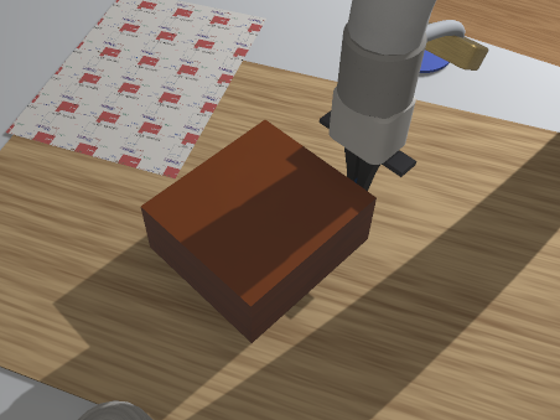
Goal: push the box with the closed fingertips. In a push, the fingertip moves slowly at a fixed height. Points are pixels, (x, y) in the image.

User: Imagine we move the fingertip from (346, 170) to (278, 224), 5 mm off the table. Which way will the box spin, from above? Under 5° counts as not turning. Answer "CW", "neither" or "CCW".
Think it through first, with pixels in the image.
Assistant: In the image, it goes mostly left.
The center of mass is at (258, 223). Projected to the push's height, it's at (259, 240).
The push's line passes through the center of mass.
Pushing left, through the center of mass, slides it with almost no turn.
Answer: neither
